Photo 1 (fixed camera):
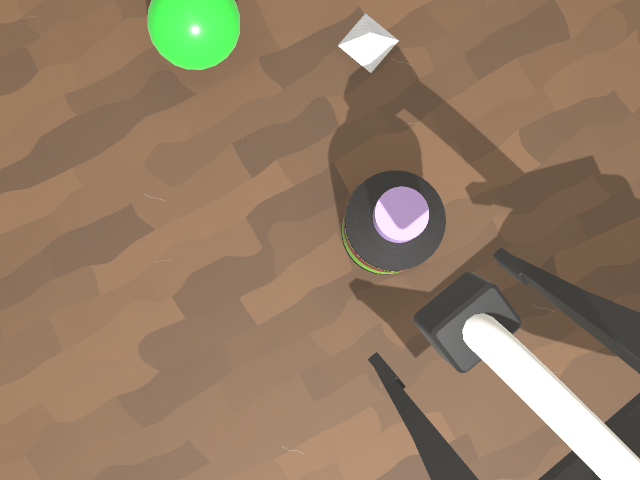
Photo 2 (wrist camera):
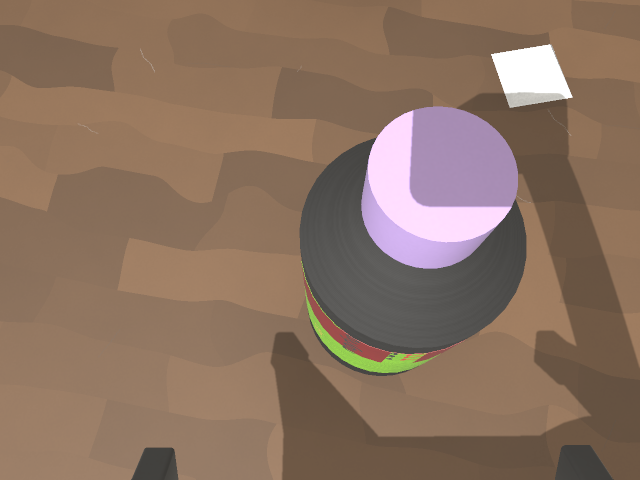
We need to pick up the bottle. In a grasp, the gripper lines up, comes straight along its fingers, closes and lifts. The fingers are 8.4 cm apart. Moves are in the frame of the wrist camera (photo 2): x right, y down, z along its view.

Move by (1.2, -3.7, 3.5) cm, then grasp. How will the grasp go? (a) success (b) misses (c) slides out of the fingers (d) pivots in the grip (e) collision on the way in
a
